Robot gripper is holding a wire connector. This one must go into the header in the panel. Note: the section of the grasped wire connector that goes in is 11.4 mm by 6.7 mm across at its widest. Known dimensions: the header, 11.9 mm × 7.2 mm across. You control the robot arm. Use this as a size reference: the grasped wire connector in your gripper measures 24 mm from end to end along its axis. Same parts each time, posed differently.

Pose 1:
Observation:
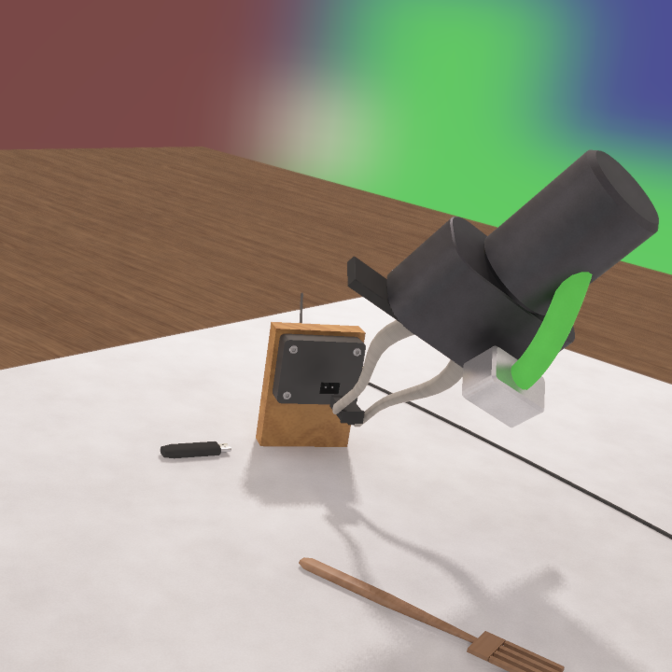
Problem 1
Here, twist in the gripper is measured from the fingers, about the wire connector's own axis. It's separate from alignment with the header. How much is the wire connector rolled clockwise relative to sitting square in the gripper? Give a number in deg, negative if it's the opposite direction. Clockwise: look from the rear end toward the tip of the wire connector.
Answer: -29
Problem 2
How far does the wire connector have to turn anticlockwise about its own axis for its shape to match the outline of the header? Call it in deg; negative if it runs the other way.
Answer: 0
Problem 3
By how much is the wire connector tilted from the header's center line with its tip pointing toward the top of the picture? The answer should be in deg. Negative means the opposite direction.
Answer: 0
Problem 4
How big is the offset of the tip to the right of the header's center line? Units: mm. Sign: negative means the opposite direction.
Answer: 0.0

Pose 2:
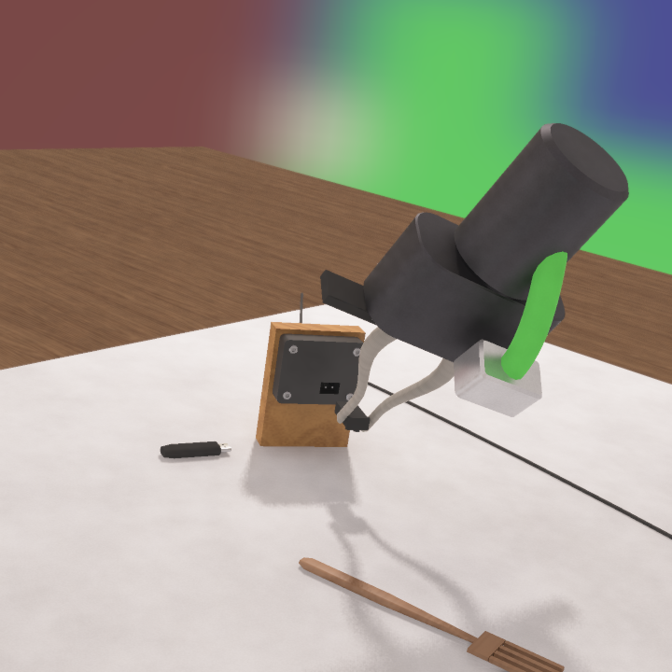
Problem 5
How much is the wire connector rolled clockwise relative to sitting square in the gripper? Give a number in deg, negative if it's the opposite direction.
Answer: -19
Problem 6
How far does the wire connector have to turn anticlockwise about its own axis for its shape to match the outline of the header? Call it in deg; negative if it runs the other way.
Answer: 0
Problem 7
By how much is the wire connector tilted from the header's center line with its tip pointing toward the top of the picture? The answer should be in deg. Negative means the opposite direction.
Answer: 0
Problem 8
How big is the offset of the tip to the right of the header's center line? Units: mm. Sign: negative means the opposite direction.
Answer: 0.1

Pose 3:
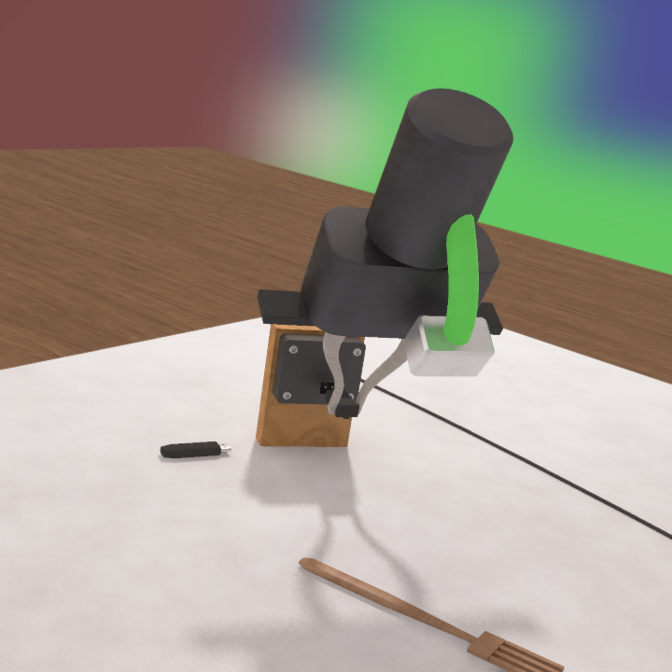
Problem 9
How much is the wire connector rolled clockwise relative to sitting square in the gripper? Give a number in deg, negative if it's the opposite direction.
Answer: 0
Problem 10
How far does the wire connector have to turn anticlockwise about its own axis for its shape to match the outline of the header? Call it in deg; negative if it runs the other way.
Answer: 0
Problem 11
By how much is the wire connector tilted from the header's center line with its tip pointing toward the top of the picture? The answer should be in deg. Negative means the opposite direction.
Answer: 0
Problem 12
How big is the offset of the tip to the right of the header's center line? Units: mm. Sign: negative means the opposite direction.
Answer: 0.0

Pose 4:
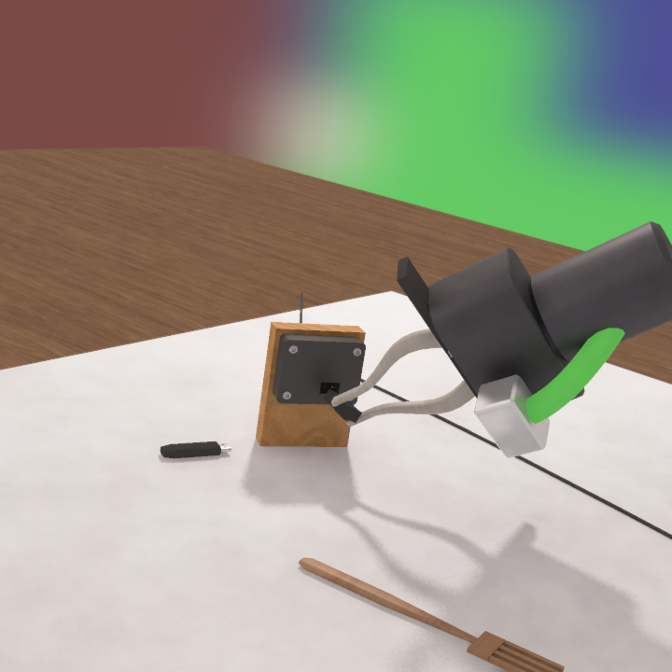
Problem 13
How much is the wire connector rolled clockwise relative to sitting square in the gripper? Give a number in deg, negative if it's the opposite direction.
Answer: -21
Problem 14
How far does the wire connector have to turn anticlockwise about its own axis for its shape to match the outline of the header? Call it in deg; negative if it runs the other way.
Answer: 26
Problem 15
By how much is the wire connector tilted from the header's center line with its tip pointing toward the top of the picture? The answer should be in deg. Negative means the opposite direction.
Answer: 1
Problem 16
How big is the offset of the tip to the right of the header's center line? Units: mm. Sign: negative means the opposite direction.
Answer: -0.3

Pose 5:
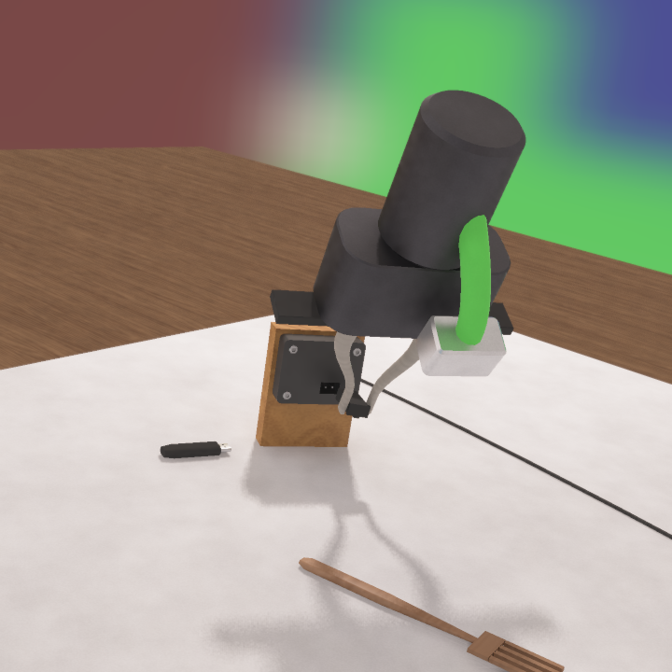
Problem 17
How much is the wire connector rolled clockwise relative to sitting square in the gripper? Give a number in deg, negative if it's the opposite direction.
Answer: 8
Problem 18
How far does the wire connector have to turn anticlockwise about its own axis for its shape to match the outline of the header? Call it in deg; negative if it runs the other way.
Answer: 8
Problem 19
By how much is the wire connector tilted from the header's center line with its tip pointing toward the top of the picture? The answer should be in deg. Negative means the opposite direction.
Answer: 0
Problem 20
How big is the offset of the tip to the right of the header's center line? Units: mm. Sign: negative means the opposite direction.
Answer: 6.9

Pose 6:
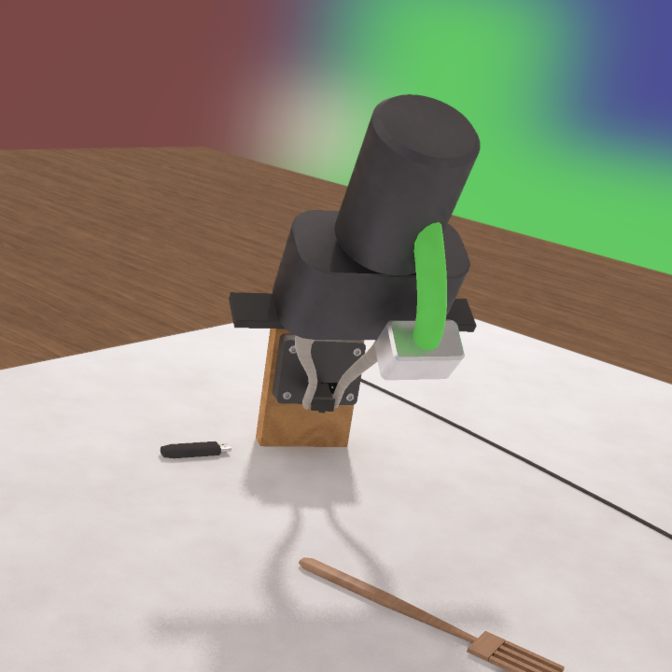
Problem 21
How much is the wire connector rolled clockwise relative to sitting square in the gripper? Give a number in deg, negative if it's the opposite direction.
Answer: 0
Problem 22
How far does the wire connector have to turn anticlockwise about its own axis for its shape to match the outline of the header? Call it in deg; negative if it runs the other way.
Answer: -2
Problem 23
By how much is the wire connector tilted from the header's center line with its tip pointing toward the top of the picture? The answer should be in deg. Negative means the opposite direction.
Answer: 0
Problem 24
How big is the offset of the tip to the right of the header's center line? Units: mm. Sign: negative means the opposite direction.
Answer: -8.4

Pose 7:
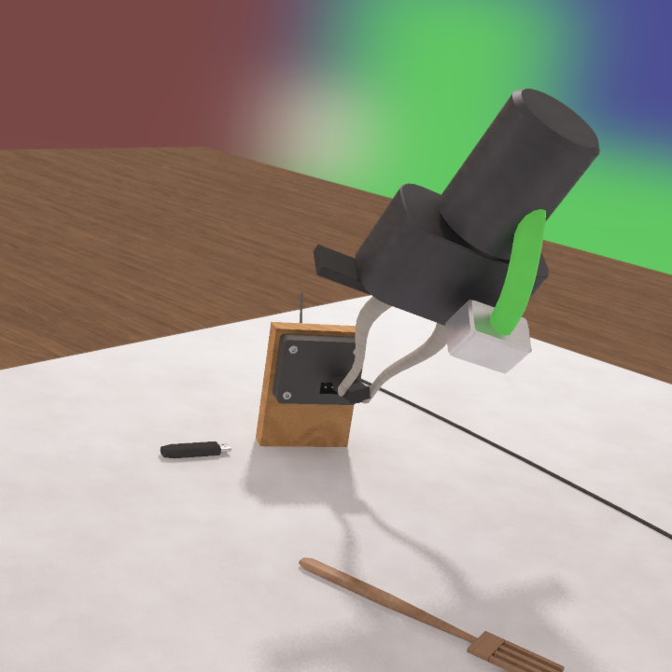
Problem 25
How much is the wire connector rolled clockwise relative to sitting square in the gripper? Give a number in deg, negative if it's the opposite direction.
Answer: -30
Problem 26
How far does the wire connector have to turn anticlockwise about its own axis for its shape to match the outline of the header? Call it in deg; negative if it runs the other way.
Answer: -13
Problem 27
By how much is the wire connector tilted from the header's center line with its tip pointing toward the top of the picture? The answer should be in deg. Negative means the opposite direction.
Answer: -2
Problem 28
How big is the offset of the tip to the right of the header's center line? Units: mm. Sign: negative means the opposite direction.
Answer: 6.0

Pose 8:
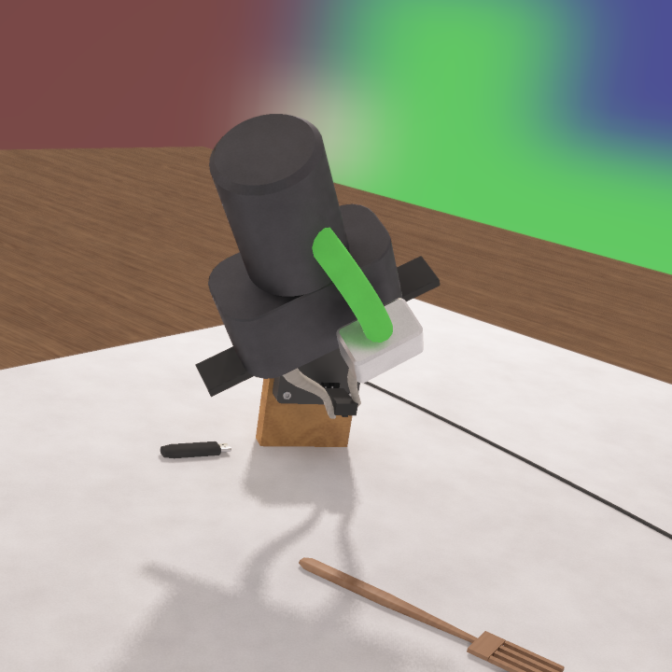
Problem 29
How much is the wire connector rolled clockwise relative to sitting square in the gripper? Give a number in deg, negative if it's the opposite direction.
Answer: 30
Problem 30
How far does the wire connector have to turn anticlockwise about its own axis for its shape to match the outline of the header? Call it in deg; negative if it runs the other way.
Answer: 0
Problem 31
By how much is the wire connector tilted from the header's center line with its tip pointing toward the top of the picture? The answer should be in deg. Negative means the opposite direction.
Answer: 0
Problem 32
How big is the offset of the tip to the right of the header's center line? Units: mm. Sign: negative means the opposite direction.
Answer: 0.0
